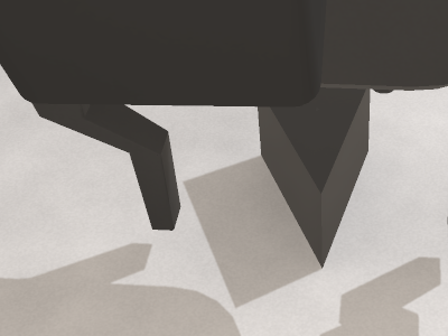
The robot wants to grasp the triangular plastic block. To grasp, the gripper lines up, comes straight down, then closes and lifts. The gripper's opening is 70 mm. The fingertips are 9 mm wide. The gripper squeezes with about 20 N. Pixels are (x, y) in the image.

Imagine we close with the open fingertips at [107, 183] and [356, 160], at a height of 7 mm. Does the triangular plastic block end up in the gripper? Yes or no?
No
